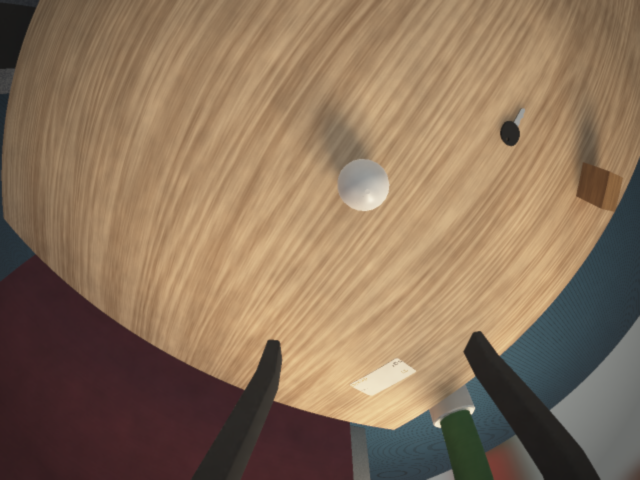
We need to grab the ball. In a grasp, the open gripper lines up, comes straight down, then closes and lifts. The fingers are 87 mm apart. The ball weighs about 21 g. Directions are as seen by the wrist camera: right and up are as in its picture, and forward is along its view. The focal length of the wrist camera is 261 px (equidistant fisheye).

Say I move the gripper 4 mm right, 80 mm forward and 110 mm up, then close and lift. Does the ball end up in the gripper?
No.

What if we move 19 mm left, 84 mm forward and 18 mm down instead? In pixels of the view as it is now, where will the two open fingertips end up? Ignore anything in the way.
(272, 326) and (386, 327)

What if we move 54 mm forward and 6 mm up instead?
(293, 306) and (427, 305)

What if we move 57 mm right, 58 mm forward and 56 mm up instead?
(383, 227) and (493, 231)
